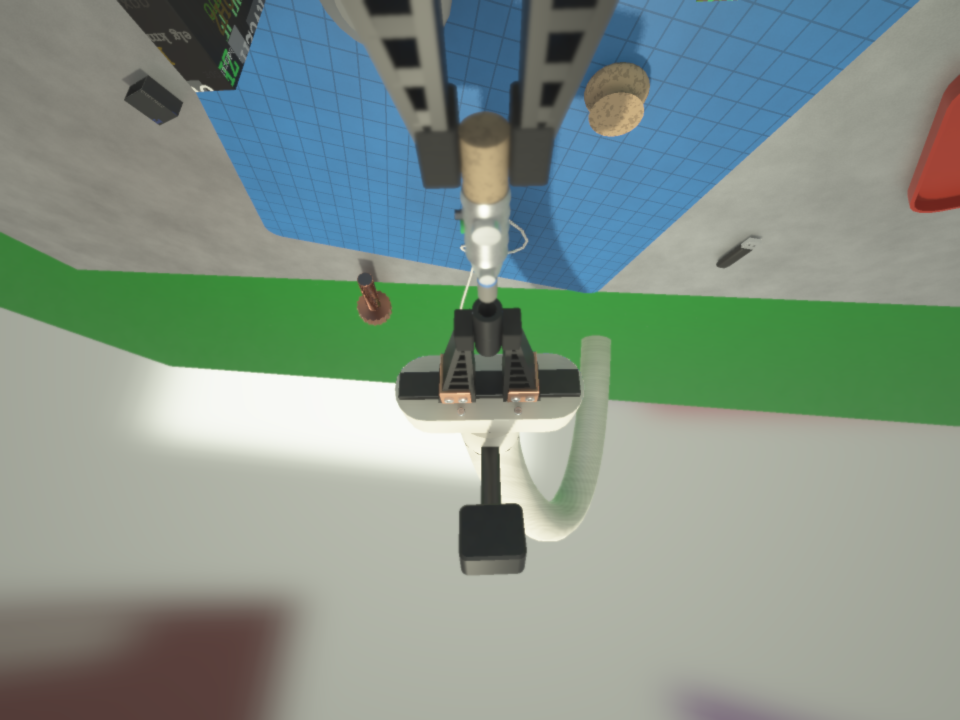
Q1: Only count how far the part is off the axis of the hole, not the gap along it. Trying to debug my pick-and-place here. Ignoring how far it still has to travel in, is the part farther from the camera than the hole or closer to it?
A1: Closer
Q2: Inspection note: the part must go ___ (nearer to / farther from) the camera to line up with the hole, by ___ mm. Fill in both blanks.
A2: Farther from, 7.4 mm
